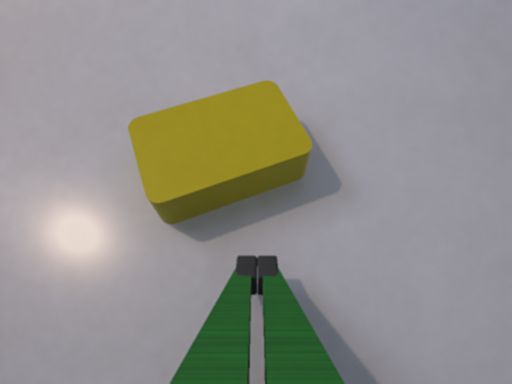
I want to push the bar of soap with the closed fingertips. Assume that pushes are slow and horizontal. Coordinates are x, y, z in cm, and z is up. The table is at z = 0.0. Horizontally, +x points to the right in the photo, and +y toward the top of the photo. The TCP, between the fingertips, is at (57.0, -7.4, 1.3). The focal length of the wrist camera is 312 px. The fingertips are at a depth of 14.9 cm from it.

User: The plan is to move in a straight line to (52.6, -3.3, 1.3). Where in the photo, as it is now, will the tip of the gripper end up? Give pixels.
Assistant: (175, 188)

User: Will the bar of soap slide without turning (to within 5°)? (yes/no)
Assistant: no

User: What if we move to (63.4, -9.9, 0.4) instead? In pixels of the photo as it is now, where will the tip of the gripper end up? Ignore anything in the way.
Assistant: (394, 322)

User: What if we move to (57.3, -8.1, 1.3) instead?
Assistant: (263, 277)
